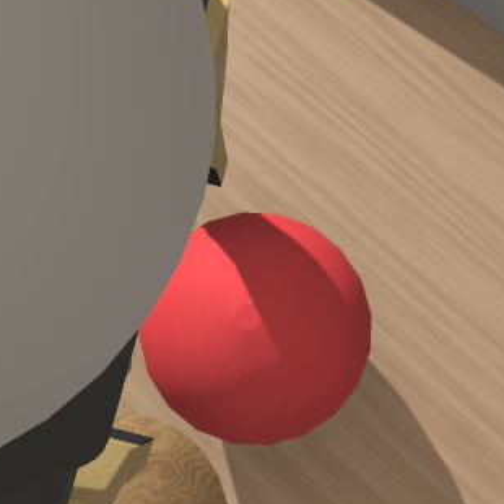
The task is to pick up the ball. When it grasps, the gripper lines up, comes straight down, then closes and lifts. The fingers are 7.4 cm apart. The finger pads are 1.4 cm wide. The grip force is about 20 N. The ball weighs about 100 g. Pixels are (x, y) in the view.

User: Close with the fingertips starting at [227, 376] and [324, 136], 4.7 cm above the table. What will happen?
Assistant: A finger hits the ball on the way in.
